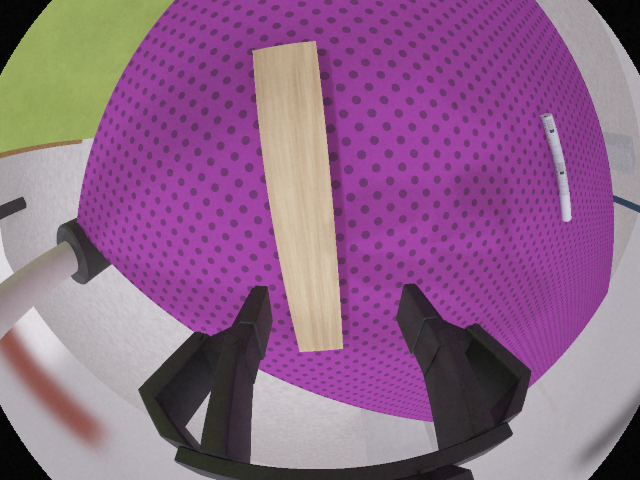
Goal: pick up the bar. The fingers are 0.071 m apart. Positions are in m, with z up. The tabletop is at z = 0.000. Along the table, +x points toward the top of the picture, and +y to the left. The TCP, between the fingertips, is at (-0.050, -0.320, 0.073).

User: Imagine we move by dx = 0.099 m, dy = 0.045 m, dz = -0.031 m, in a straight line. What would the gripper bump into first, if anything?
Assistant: Nothing

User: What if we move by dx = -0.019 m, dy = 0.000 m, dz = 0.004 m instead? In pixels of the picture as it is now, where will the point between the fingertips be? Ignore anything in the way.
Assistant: (335, 334)

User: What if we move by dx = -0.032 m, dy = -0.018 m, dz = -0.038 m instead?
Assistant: (355, 307)

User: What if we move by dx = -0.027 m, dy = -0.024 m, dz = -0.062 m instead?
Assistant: (358, 284)

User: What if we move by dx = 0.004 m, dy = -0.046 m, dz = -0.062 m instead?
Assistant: (387, 250)

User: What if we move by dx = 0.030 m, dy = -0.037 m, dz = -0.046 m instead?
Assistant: (385, 225)

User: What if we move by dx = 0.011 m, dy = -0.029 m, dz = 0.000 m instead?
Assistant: (392, 286)

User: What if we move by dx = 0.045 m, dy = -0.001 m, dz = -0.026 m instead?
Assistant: (337, 210)

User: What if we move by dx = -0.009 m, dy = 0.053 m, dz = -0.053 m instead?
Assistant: (262, 271)
